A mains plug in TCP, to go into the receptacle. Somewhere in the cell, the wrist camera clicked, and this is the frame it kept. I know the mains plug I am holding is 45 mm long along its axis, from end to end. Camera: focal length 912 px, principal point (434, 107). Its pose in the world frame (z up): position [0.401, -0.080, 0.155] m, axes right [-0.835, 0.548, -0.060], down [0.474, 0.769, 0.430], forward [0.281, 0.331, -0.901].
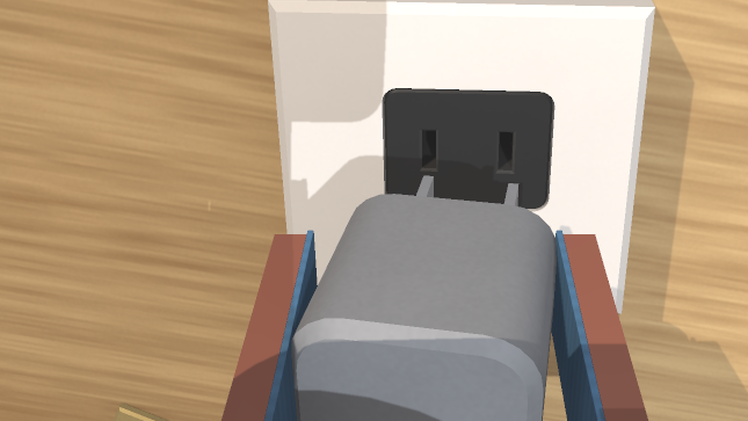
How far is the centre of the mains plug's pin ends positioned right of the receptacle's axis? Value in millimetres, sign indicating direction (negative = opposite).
1.0
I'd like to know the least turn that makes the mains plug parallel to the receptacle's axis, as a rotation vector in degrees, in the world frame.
[-4, -6, 0]
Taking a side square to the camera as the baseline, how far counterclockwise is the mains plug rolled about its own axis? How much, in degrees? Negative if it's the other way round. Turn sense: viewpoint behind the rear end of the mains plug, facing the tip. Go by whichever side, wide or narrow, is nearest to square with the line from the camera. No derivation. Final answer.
12
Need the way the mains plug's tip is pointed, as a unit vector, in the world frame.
[-0.10, 0.06, -0.99]
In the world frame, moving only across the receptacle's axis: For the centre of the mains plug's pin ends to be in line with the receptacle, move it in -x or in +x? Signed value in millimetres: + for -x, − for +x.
-1.0
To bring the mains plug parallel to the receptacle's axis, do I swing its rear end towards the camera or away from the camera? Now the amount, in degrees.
0°
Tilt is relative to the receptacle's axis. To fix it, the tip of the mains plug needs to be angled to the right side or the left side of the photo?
It needs to be angled to the left side.
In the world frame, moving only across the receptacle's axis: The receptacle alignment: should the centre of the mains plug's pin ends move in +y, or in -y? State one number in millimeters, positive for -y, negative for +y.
0.2
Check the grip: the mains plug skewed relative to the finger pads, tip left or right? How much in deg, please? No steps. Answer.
Right, 10°
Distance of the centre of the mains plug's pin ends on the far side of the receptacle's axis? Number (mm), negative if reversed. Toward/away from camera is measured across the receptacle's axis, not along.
-0.4
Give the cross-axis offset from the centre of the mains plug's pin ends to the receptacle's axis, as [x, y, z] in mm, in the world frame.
[1.0, -0.2, 0.0]
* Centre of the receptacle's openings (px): (467, 151)
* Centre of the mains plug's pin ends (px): (470, 196)
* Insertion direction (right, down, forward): [0.06, -0.43, 0.90]
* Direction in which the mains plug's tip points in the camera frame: [0.18, -0.43, 0.89]
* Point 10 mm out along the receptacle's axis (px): (465, 182)
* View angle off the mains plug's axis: 32°
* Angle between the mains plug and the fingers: 10°
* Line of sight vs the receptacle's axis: 28°
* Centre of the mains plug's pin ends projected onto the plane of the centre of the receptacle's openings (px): (473, 149)
